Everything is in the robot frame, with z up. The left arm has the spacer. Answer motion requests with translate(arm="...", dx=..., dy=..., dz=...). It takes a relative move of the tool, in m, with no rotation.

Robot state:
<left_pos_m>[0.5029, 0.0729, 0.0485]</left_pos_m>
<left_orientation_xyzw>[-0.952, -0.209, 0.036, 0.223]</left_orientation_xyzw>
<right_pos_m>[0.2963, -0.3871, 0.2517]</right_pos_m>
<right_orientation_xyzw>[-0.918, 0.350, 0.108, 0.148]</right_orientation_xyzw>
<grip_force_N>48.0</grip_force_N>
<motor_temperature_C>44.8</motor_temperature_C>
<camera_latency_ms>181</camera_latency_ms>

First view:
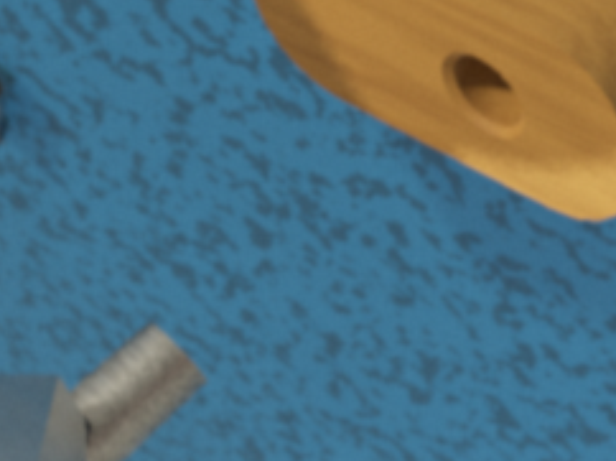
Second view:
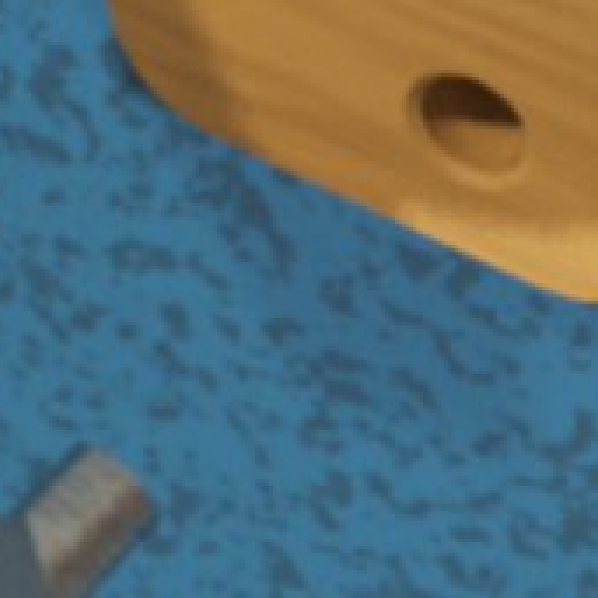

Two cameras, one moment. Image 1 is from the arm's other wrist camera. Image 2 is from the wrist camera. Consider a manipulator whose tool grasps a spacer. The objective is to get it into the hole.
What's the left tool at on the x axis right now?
0.5029
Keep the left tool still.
translate(arm="left", dx=0.0000, dy=0.0000, dz=0.0000)
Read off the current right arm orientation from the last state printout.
[-0.918, 0.350, 0.108, 0.148]
